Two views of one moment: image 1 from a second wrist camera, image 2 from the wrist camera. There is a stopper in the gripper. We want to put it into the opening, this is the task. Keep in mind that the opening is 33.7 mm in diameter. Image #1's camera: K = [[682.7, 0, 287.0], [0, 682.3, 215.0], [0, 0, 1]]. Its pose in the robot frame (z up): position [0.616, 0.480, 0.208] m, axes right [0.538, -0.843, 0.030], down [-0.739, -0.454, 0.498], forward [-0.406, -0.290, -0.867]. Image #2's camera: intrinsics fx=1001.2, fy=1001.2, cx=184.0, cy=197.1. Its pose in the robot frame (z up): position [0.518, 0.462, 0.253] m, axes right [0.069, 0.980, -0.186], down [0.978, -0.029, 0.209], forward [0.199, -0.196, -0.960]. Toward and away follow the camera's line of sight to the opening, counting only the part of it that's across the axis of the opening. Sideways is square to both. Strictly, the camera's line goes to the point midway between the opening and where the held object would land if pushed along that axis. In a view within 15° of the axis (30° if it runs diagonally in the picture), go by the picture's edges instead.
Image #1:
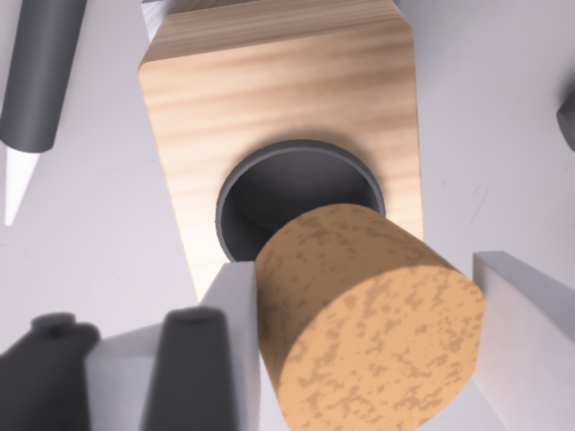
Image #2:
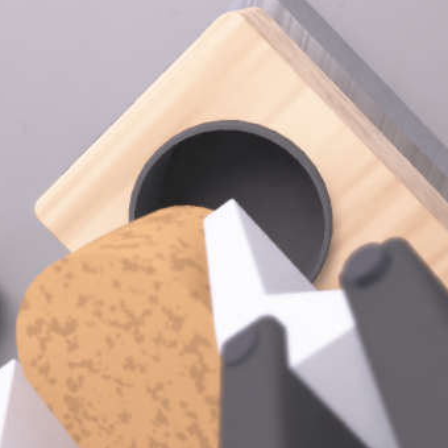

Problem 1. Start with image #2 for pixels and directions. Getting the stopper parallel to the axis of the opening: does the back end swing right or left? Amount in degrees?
Right, 9°

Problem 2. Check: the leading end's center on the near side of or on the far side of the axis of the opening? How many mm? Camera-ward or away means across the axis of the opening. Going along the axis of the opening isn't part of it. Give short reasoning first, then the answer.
Image #2: leading end at (201, 295), opening at (227, 224)
Image #1: leading end at (326, 276), opening at (300, 223)
Let g be the gap along the axis, d the offset away from image #2's camera, and s the offset to the right in image #2
s ≈ 2.1 mm
In image #2 it looks 11.3 mm out along the axis: 0.28 g + 0.96 d - 0.02 s = 11.3
In image #1 it looks 9.8 mm out along the axis: 0.51 g - 0.29 d - 0.81 s = 9.8
Solving: g = 25.1 mm, d = 4.5 mm
So: Far side, 4.5 mm

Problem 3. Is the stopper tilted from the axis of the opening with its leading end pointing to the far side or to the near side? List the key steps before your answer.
Leading end at (201, 295)
20 mm back along its center line: (138, 359)
If it were straight, that would be at (176, 340)
The difference has a component of 39.1 px to the far side
At about 6.86 px/mm, that's 39.1 / 6.86 = 5.7 mm
Its back end leans asin(5.7 / 20) = 17° that way, so its leading end points to the near side
So: Near side

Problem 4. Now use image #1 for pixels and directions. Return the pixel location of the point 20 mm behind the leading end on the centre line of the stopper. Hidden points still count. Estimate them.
(377, 349)

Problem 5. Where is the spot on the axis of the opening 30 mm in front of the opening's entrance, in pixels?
(308, 311)

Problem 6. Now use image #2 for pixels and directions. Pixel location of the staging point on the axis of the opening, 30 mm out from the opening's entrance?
(198, 272)

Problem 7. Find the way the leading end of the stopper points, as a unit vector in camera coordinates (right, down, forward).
[0.44, -0.36, 0.82]

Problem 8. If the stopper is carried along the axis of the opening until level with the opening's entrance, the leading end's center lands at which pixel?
(225, 252)

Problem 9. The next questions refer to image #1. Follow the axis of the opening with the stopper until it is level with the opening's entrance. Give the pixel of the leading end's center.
(316, 207)

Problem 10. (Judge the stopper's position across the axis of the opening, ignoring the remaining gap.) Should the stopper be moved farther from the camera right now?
Yes

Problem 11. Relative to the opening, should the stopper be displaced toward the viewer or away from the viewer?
Away from the viewer

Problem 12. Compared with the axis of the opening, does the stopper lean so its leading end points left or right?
Left
